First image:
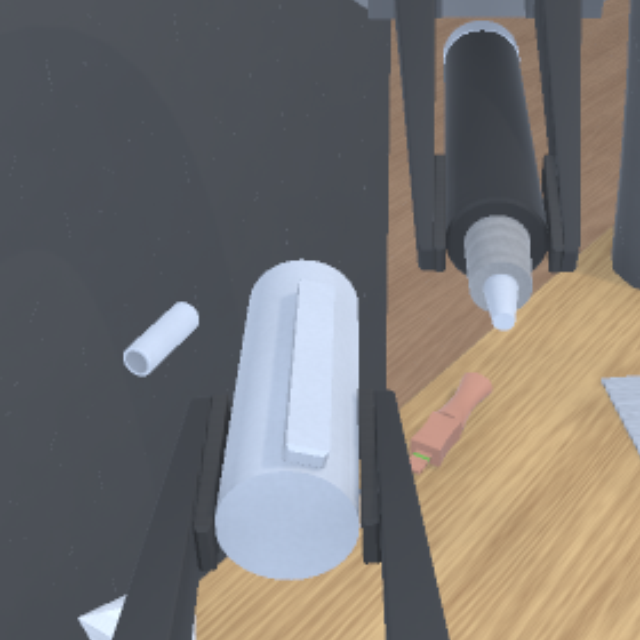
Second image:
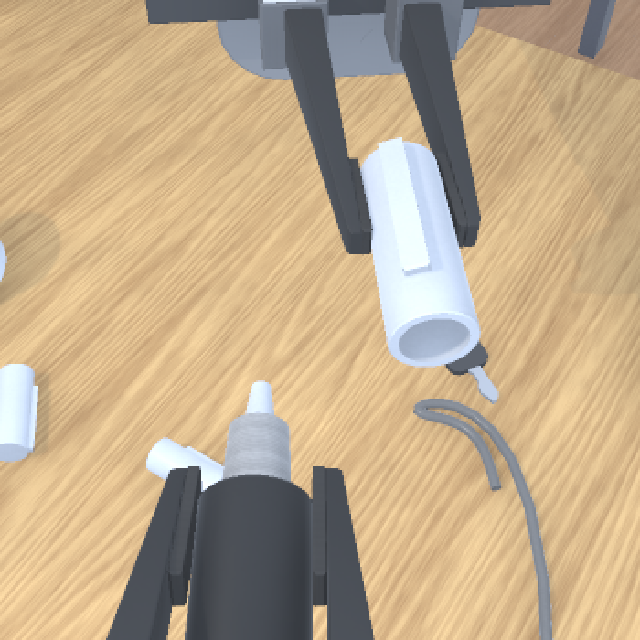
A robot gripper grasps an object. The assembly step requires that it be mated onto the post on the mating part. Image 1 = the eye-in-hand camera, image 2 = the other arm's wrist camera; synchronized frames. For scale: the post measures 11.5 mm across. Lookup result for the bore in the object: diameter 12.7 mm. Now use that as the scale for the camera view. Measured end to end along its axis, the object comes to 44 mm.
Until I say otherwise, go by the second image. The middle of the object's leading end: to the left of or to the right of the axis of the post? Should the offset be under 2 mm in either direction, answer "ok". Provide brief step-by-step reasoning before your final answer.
Leading end at (434, 341), post at (261, 386)
Gap along the axis ≈ 5.2 mm
Pushed straight on, it lands at (437, 364)
Its miss has a component of 176.7 px to the right
Scale that way ≈ 5.74 px/mm
Offset = 176.7 / 5.74 = 30.8 mm
Answer: Right
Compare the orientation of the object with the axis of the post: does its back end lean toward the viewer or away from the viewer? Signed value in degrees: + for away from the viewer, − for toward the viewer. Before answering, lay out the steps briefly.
Leading end at (434, 341)
30 mm back along its center line: (408, 220)
If it were straight, that would be at (419, 224)
The difference has a component of 4.8 px toward the viewer
At about 3.66 px/mm, that's 4.8 / 3.66 = 1.3 mm
Its back end leans asin(1.3 / 30) = 2° that way, so its leading end points away from the viewer
Answer: -2
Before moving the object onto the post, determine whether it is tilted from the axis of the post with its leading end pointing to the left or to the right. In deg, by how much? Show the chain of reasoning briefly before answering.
Leading end at (434, 341)
30 mm back along its center line: (408, 220)
If it were straight, that would be at (419, 224)
The difference has a component of 10.9 px to the left
At about 5.03 px/mm, that's 10.9 / 5.03 = 2.2 mm
Its back end leans asin(2.2 / 30) = 4° that way, so its leading end points to the right
Answer: 4° right
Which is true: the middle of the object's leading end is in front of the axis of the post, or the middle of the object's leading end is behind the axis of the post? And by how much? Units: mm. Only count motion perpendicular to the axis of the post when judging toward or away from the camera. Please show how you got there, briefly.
The second image: leading end at (434, 341), post at (261, 386)
The first image: leading end at (303, 305), post at (503, 321)
Let g be the gap along the axis, d the offset away from the second image's camera, and s the offset to the right in the second image
s ≈ 30.8 mm
In the second image it looks 9.2 mm out along the axis: 0.81 g - 0.58 d + 0.07 s = 9.2
In the first image it looks -4.4 mm out along the axis: 0.61 g + 0.79 d - 0.12 s = -4.4
Solving: g = 5.2 mm, d = -4.9 mm
Answer: 4.9 mm in front
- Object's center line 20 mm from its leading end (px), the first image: (297, 389)
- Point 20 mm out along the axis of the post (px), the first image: (511, 409)
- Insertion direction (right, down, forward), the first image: [0.06, -0.46, 0.89]
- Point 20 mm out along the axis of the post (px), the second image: (265, 302)
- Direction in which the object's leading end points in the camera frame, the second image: [0.07, 0.75, -0.66]
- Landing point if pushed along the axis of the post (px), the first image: (307, 285)
